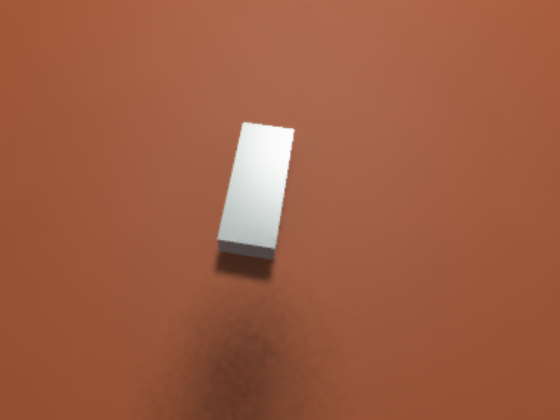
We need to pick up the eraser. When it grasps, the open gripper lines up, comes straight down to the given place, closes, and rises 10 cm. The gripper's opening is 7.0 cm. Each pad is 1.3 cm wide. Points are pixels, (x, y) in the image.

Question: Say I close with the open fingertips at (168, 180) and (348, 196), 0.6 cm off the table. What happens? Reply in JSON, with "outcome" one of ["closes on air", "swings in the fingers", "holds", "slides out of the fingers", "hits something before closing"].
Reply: {"outcome": "holds"}
